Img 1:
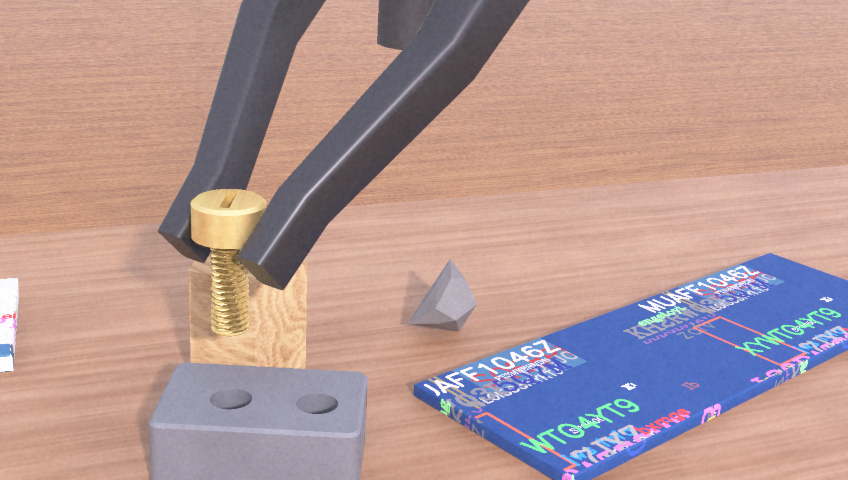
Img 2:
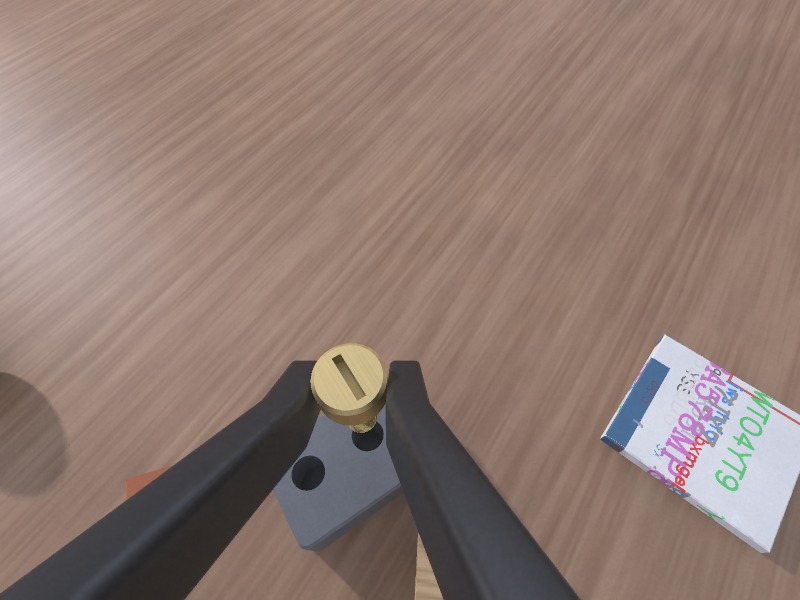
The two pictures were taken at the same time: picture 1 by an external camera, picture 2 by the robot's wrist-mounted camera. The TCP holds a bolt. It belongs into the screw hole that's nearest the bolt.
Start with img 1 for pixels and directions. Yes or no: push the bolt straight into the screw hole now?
Yes. It's lined up and straight, so push it straight in.
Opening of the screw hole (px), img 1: (231, 398)
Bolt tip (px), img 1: (230, 328)
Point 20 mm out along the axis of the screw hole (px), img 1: (230, 332)
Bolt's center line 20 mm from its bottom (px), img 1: (229, 258)
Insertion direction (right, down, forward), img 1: [-0.05, 0.93, 0.36]
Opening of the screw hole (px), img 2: (367, 434)
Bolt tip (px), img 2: (361, 417)
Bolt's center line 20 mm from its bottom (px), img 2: (355, 397)
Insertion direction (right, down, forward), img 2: [0.00, 0.50, 0.87]
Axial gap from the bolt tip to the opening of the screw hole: 21.1 mm
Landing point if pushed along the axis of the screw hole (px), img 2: (367, 434)
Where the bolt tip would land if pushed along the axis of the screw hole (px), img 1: (231, 399)
